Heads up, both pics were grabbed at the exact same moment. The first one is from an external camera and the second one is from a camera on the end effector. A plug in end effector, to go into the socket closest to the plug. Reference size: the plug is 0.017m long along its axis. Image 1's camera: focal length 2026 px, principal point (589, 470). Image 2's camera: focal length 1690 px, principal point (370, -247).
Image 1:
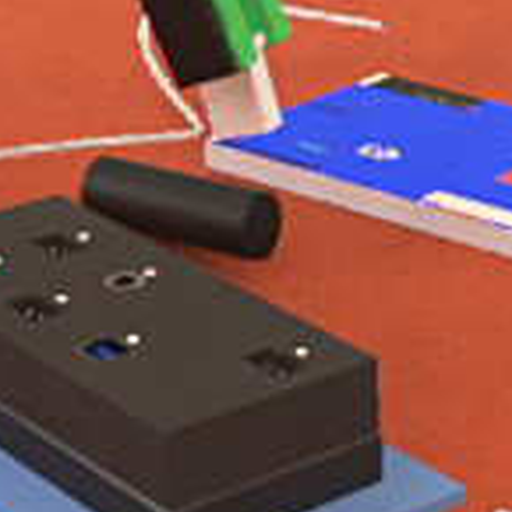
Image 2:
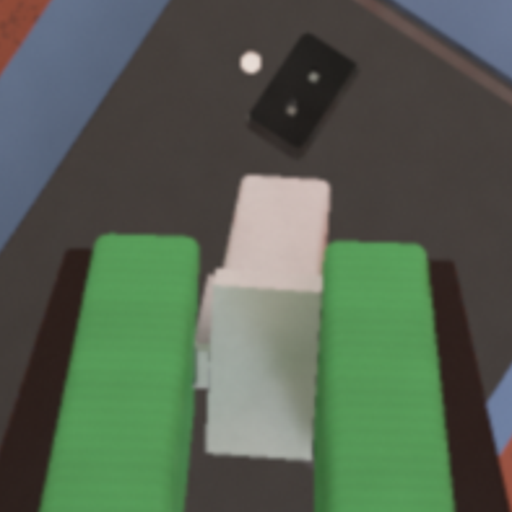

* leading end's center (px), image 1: (249, 132)
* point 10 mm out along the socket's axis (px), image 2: (301, 112)
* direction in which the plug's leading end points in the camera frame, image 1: [0.22, 0.91, 0.36]
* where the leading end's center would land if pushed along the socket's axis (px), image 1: (258, 358)
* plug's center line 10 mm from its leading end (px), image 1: (234, 80)
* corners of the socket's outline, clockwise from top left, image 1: (241, 357), (271, 347), (308, 367), (278, 378)
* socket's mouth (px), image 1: (274, 362)
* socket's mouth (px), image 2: (302, 96)
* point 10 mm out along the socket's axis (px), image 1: (272, 316)
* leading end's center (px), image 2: (282, 243)
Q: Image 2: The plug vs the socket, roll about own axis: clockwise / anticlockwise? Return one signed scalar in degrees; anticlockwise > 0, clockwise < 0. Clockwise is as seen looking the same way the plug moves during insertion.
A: +30
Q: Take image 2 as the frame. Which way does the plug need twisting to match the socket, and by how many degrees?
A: Clockwise, 30°
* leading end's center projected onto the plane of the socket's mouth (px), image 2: (292, 131)
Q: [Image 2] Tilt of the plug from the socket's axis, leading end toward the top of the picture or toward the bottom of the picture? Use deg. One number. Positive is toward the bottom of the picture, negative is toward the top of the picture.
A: -16
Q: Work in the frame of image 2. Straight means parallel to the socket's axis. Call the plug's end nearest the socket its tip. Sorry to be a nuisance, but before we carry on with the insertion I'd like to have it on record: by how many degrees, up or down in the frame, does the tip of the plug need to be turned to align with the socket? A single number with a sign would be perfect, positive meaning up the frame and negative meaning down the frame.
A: -16°
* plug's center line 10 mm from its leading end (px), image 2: (271, 315)
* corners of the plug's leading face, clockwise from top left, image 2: (242, 173), (330, 179), (322, 311), (236, 305)
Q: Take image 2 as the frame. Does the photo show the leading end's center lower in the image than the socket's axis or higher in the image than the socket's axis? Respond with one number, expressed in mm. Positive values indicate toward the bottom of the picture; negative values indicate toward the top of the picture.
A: +3.6
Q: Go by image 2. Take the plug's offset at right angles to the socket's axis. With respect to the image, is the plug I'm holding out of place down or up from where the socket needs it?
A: down
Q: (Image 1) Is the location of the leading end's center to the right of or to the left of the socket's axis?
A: left
